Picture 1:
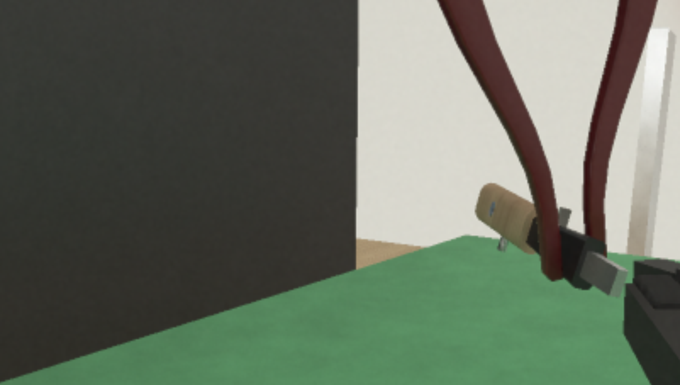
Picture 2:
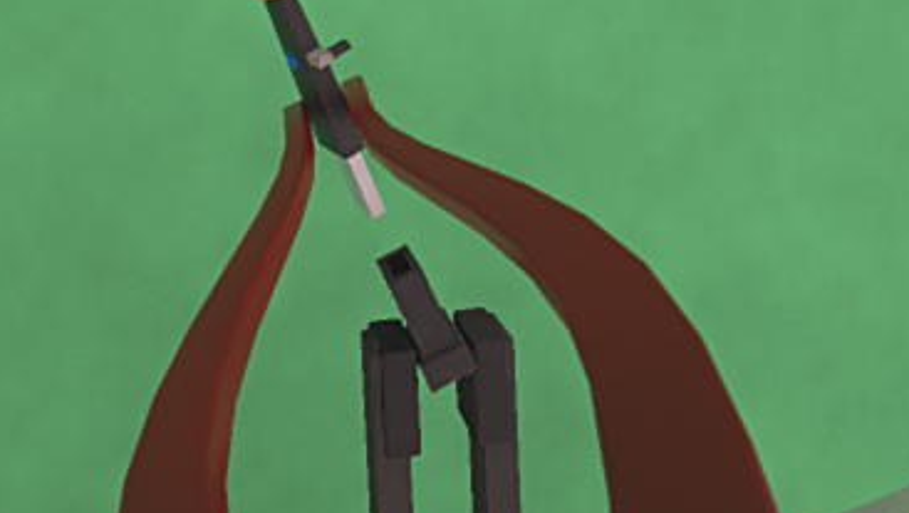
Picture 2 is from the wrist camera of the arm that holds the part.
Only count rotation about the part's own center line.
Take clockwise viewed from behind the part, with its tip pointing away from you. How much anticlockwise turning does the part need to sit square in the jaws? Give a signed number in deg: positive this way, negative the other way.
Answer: -24
